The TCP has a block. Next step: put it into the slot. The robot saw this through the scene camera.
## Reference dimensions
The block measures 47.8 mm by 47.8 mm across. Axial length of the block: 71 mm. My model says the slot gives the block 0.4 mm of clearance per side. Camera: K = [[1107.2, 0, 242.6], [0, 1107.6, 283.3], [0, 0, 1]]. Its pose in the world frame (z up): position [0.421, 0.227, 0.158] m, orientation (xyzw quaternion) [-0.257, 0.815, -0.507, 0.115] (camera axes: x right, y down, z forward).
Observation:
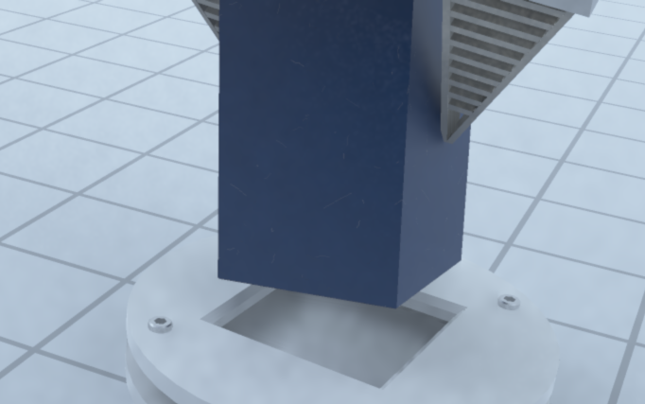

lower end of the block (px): (343, 270)
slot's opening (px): (337, 313)
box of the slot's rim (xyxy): [210, 255, 458, 383]
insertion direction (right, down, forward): [-0.07, 0.88, 0.46]
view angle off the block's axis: 74°
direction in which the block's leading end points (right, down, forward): [-0.01, 0.96, 0.29]
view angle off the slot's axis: 62°
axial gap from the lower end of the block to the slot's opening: 12.7 mm
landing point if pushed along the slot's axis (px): (337, 312)
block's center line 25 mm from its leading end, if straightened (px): (354, 180)

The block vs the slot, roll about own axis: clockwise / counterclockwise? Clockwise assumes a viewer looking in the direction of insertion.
counterclockwise

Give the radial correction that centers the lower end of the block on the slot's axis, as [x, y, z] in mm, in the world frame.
[0.0, 0.2, 0.0]

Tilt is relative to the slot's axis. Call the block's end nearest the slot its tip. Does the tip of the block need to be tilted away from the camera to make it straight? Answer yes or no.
yes

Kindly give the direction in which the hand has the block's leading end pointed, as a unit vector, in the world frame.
[-0.15, 0.12, -0.98]

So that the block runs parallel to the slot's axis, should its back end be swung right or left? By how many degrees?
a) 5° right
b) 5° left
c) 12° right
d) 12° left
a

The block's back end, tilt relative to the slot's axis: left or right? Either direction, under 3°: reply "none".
left
